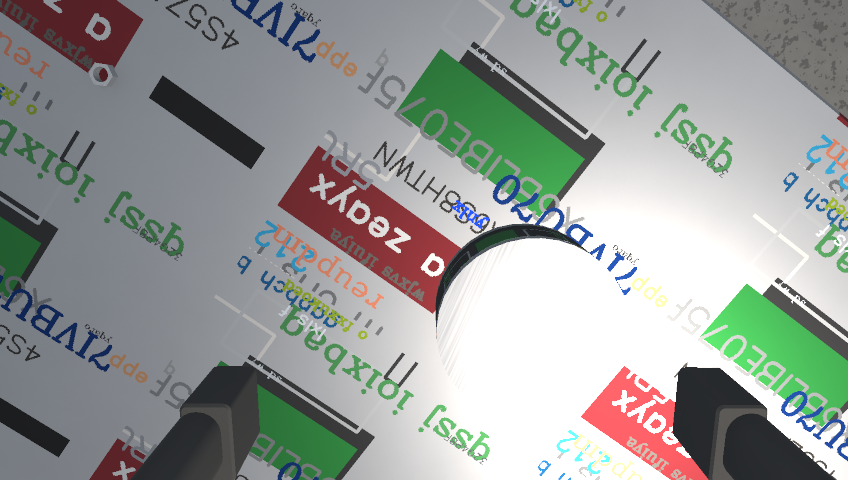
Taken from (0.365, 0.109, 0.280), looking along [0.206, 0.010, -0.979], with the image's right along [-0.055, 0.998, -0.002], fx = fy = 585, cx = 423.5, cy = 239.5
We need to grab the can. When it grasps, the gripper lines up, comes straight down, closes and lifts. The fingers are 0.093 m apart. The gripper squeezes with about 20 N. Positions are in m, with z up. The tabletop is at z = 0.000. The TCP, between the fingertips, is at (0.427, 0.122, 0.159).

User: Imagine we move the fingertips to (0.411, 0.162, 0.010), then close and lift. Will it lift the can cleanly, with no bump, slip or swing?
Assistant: No.
